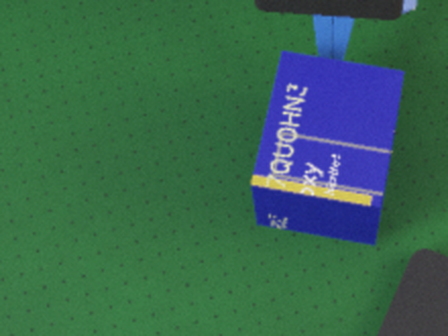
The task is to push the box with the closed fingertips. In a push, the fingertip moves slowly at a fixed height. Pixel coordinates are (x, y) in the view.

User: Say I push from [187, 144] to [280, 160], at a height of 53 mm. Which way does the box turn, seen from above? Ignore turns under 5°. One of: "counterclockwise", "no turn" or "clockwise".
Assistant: counterclockwise
